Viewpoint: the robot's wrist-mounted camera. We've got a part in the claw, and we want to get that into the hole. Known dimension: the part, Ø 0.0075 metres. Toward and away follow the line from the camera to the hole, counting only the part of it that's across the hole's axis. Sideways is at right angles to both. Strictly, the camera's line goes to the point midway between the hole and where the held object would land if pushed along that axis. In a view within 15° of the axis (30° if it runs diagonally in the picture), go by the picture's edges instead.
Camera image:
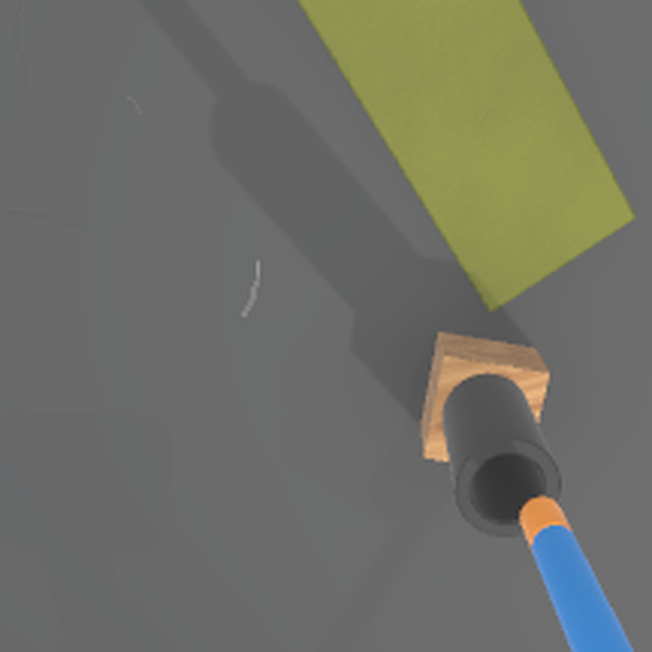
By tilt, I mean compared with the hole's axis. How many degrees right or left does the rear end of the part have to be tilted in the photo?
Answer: 2° left.

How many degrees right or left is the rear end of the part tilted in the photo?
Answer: 2° right.

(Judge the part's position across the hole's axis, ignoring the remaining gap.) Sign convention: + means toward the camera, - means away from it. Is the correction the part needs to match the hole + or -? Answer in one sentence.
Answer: The correction is +.

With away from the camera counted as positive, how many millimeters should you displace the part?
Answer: -4.0 mm

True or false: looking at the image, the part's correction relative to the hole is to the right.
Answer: False

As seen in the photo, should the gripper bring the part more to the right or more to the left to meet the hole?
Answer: It should bring it more to the left.

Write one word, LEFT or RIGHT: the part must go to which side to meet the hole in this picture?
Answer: LEFT
